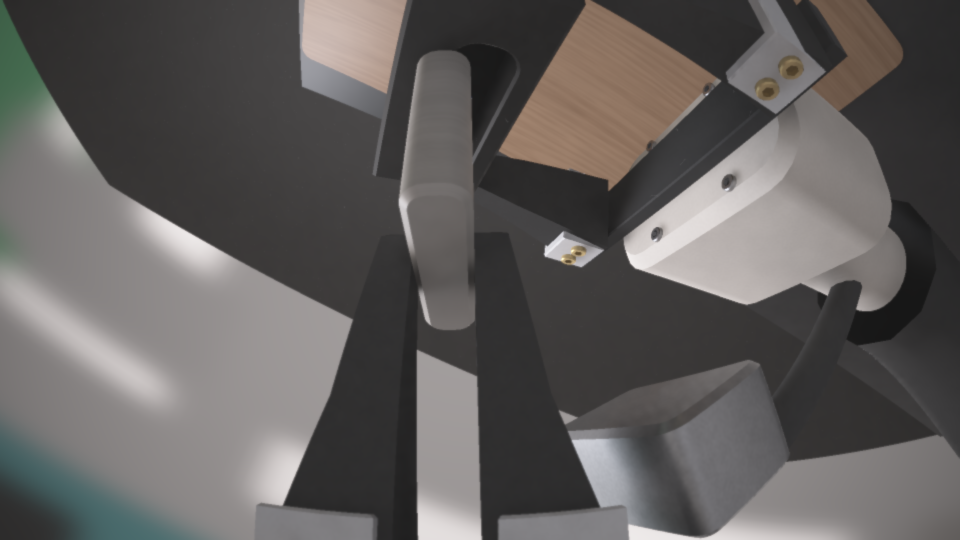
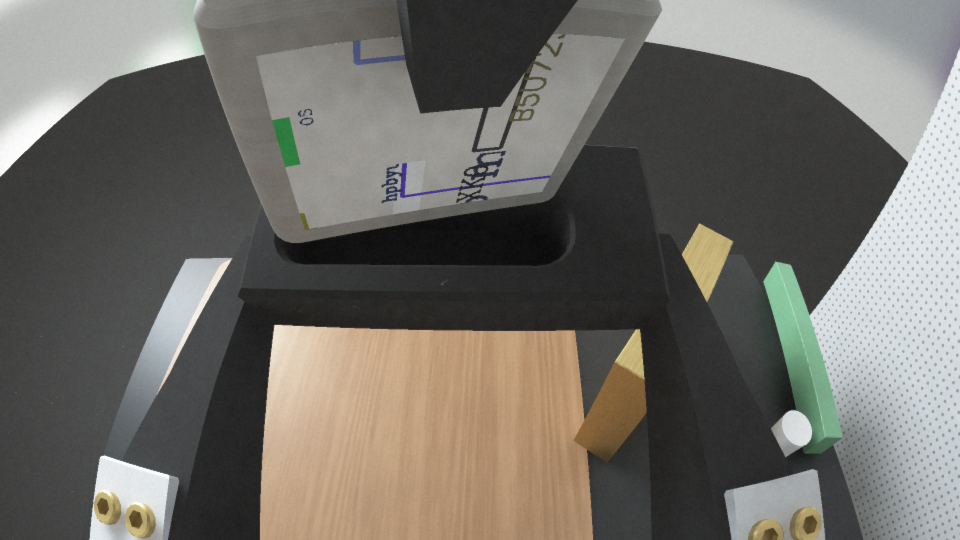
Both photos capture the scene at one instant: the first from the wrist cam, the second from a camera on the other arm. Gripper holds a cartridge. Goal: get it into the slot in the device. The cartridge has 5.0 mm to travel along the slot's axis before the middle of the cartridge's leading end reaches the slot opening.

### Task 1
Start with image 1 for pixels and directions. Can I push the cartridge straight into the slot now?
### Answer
Not yet. Swing the cartridge's tail end 2° left and 11° to the far side, pivoting on its leading end. Roll it 17° clockwise, as seen from its tail end. Move the cartridge 2.8 mm right. Then slide it straight in.
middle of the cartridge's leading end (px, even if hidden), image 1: (448, 134)
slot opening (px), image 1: (459, 123)
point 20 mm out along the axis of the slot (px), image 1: (455, 185)
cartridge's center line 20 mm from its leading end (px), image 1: (446, 191)
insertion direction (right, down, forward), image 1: [0.03, -0.93, 0.37]
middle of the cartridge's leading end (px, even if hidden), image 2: (419, 194)
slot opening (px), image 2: (418, 223)
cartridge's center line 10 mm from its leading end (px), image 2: (423, 159)
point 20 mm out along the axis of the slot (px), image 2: (401, 152)
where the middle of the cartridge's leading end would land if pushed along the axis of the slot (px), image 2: (422, 210)
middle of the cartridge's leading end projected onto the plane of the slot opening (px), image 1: (449, 119)
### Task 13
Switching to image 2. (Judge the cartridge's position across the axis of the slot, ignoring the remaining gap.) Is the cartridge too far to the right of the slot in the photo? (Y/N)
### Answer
Y
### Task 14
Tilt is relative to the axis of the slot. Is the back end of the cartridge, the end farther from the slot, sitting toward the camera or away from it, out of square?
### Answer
Toward the camera
